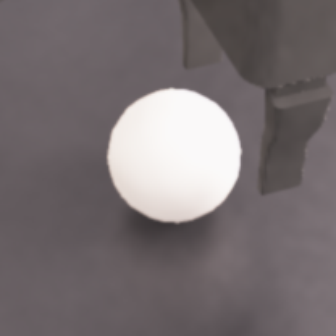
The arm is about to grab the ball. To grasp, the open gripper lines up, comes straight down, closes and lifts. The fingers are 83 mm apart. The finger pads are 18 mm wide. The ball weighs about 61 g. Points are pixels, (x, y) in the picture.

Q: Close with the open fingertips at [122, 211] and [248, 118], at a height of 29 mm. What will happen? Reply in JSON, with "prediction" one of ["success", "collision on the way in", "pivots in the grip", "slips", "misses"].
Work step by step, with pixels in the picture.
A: Way in: clear.
The fingers overlap it by 29 mm from their tips.
Width at the pads: 57 mm
Once gripped, the pads press on it head-on.
Weight: about 61 g
Center of mass: [174, 156], 8 mm horizontally from the middle of where it's gripped
The pads can hold that.
Answer: {"prediction": "success"}
